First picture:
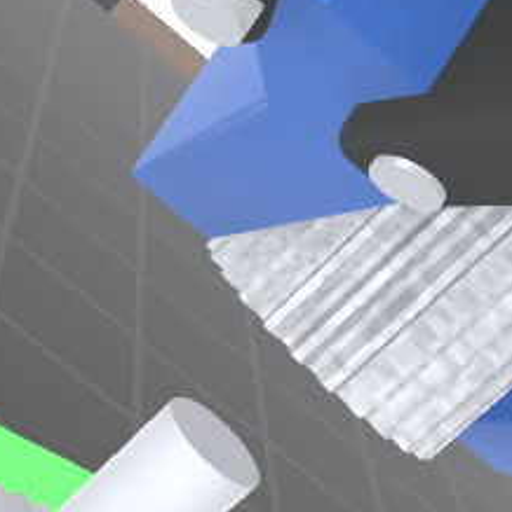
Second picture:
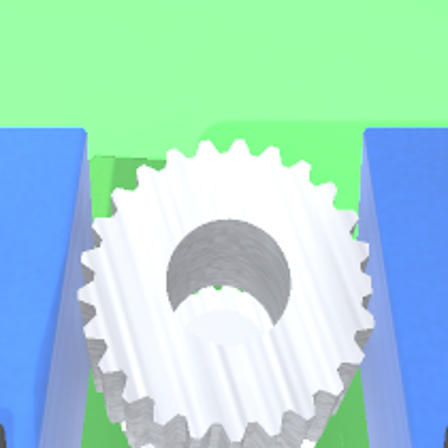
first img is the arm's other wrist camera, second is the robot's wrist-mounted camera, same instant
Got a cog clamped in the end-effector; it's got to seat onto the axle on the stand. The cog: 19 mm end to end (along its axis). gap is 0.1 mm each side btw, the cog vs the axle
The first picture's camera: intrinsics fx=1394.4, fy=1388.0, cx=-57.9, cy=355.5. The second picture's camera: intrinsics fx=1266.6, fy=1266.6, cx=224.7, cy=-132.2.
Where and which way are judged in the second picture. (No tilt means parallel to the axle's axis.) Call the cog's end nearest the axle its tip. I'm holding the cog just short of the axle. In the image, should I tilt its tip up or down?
Up
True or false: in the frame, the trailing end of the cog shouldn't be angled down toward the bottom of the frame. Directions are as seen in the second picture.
False
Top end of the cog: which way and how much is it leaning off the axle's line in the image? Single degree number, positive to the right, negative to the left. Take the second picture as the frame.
2°
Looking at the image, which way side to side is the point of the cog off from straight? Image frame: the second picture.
Left
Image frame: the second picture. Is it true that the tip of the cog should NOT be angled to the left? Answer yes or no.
yes
